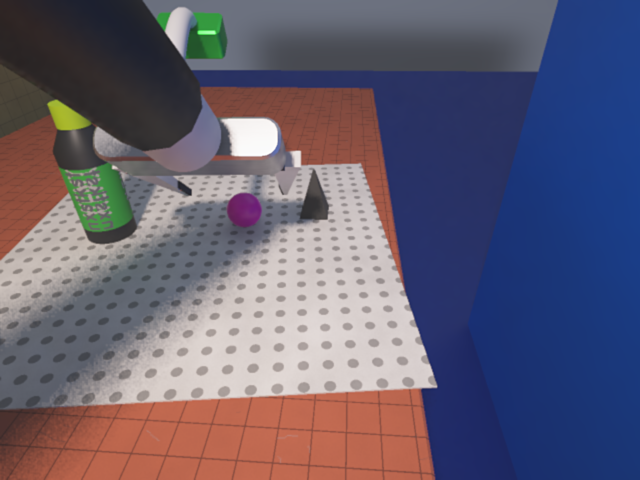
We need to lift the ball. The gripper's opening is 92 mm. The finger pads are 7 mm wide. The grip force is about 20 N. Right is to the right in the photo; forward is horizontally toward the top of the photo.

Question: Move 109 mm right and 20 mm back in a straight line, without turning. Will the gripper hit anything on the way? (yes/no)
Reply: yes
